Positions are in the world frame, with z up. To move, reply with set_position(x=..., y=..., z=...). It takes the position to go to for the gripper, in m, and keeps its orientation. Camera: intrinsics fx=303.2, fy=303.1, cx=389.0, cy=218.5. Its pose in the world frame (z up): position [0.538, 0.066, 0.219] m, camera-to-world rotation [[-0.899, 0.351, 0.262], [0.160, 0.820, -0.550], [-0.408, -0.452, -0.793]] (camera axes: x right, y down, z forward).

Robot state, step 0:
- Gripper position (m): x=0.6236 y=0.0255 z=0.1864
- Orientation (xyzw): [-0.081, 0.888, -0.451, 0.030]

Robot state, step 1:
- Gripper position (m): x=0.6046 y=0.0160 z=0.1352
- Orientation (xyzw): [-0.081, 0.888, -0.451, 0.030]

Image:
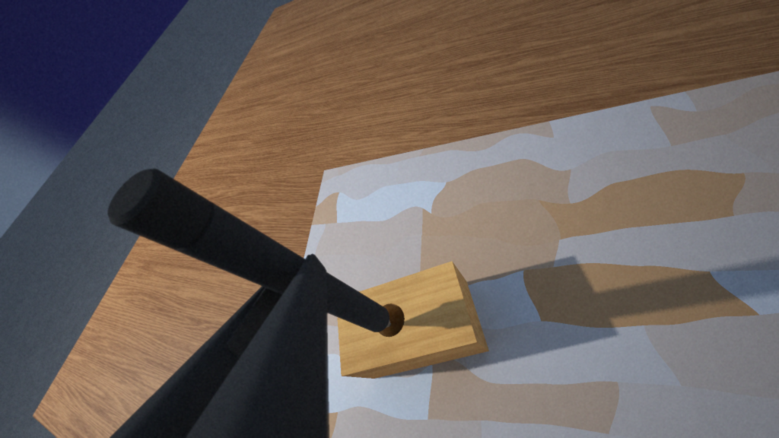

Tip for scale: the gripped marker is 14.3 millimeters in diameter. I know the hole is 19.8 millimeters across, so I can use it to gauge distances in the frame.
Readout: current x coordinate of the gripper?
0.6046 m

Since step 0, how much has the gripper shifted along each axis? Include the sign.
x=-0.0190 y=-0.0095 z=-0.0512

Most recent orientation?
[-0.081, 0.888, -0.451, 0.030]

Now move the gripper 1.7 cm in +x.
set_position(x=0.6216, y=0.0160, z=0.1352)
